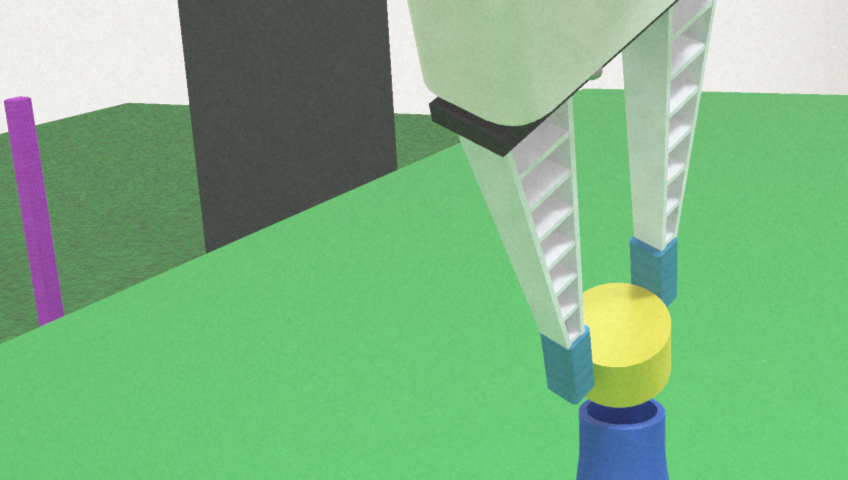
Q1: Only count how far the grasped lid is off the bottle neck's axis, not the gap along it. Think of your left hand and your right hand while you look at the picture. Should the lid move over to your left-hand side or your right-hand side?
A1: It should move over to the right-hand side.
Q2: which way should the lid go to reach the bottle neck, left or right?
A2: right
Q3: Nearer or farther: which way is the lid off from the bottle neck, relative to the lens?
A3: Nearer
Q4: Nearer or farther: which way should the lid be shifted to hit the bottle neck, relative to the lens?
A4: Farther
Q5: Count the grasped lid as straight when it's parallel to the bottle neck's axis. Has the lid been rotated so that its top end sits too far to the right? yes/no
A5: no
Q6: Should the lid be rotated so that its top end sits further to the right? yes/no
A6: yes
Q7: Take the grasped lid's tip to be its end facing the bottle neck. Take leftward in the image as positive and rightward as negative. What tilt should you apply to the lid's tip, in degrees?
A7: 2°
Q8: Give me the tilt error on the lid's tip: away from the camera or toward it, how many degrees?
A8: Away from the camera, 32°
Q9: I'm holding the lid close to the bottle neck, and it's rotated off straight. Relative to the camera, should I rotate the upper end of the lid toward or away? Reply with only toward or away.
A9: away
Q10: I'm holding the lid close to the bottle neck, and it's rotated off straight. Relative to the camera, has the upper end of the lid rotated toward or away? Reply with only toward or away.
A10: toward
